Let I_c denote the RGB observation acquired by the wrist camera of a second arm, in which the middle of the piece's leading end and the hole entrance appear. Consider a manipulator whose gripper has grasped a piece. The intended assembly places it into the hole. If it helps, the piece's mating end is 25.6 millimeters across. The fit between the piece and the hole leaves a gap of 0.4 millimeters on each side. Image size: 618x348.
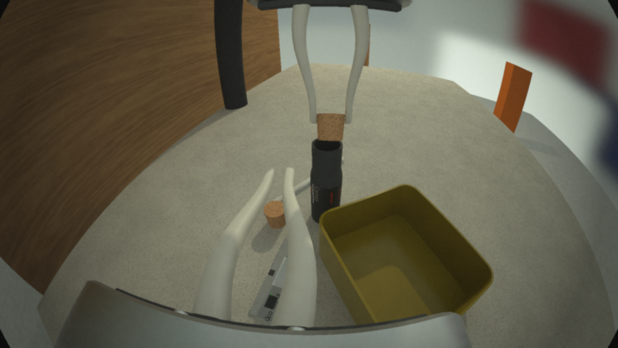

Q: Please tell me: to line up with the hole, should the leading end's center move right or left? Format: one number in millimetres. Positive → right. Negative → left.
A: -2.9
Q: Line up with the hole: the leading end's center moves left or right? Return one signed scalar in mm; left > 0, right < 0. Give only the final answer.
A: 2.9
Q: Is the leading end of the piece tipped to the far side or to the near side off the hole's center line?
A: near side
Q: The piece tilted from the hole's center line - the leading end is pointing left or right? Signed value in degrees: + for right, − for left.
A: -0.1
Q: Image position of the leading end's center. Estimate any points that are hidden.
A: [330, 139]
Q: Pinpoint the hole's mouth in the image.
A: [327, 144]
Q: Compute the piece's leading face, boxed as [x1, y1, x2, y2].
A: [317, 139, 342, 140]
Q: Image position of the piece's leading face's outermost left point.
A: [317, 139]
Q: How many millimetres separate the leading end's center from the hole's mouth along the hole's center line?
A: 6.4 mm
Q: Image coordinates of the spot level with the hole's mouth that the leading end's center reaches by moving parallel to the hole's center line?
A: [330, 145]
